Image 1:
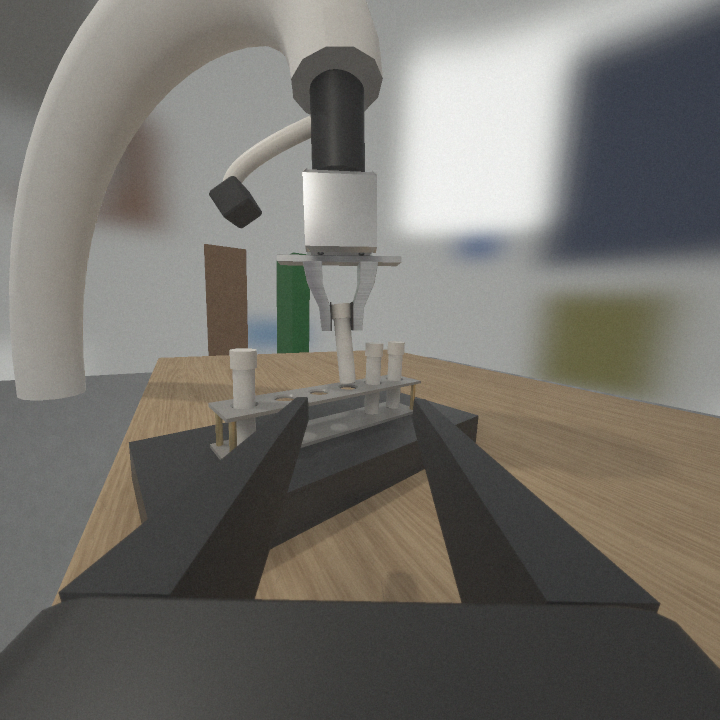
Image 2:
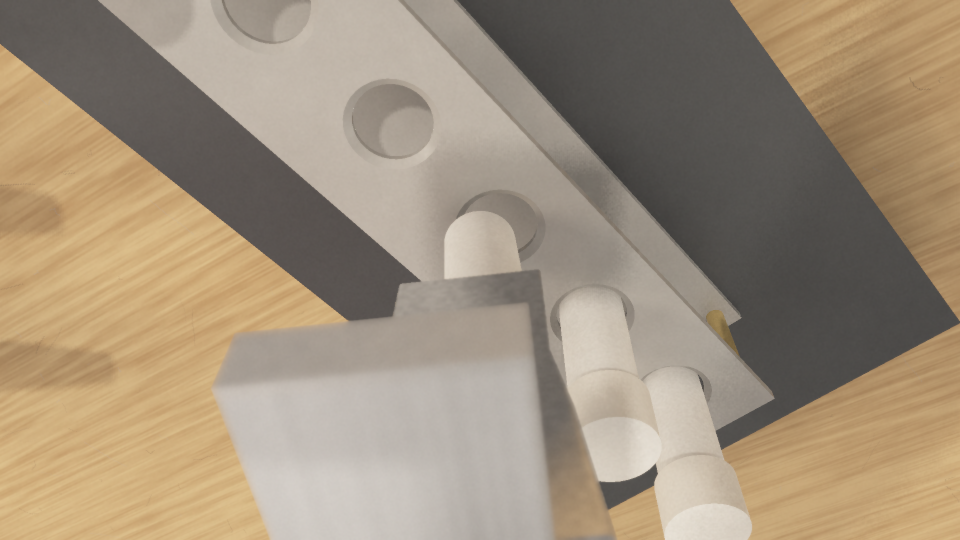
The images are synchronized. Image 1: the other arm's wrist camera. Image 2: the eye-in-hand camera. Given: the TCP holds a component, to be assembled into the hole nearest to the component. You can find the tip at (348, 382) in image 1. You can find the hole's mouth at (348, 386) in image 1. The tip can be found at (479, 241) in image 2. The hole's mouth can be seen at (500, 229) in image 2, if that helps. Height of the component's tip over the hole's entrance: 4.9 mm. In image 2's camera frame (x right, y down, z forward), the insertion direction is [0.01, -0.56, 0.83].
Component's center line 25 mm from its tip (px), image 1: (345, 356)
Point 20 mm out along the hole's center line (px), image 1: (348, 366)
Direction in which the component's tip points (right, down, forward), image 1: [0.09, 0.99, 0.10]
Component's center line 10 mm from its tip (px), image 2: (481, 262)
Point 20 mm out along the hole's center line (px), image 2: (500, 283)
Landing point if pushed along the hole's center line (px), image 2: (480, 229)
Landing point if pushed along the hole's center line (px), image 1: (347, 387)
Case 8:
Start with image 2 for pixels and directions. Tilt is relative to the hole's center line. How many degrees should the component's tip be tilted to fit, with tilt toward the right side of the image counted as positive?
3°
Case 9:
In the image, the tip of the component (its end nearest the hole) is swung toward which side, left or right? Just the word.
left
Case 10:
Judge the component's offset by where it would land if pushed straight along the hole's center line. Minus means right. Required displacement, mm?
-4 mm
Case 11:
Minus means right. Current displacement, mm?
4 mm
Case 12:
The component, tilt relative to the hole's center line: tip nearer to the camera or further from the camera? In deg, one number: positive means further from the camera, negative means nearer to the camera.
8
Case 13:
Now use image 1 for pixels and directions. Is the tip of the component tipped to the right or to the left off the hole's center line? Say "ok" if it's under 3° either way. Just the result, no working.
Right
